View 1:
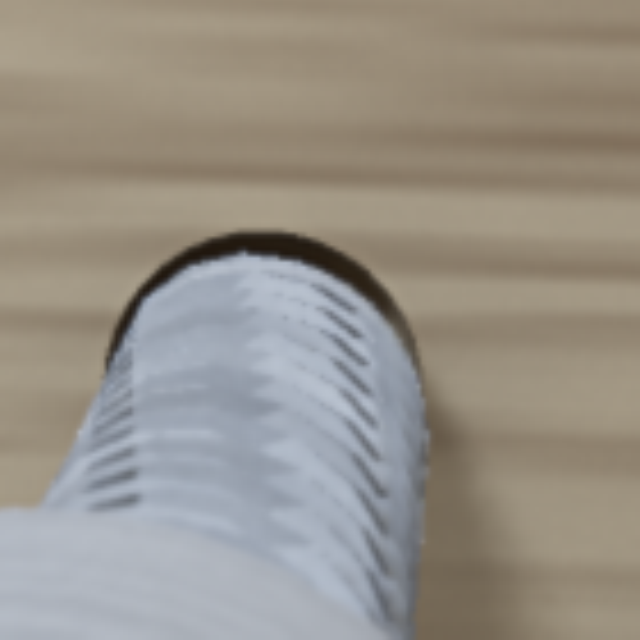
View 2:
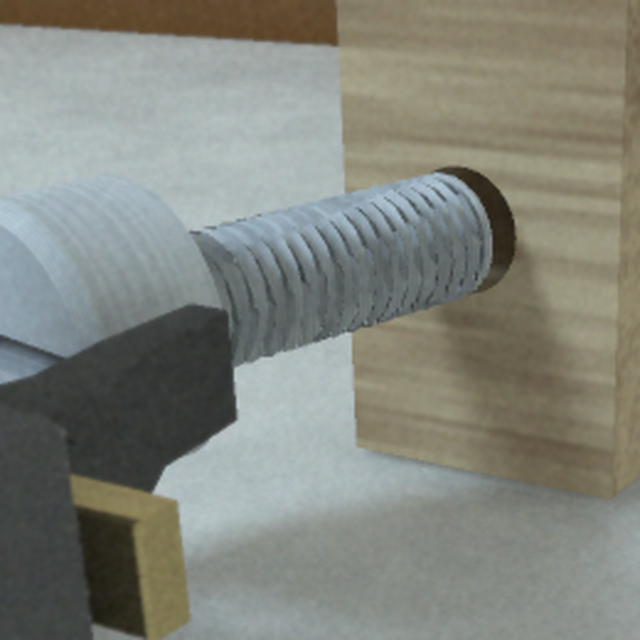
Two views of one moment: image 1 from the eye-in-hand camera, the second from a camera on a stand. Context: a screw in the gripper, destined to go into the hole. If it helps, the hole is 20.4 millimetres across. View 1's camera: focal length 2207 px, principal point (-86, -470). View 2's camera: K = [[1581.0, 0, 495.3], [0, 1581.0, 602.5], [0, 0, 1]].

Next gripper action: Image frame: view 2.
Swing the screw's rear end 5° down in the image and 12° towards the camera, pivoting on its leading end. Then guide it straight in.
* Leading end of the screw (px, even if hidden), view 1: (268, 409)
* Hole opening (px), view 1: (263, 390)
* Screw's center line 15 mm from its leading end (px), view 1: (240, 511)
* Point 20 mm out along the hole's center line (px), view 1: (310, 528)
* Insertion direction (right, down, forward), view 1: [0.03, 0.01, 1.00]
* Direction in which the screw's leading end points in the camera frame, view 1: [0.26, 0.00, 0.97]
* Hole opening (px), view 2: (460, 231)
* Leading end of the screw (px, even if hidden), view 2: (450, 235)
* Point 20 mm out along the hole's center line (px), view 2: (393, 259)
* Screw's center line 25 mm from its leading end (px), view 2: (332, 267)
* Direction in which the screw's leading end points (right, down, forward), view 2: [0.67, -0.34, 0.65]
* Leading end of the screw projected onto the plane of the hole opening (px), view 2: (459, 231)
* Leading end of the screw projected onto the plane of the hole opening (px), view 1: (261, 390)
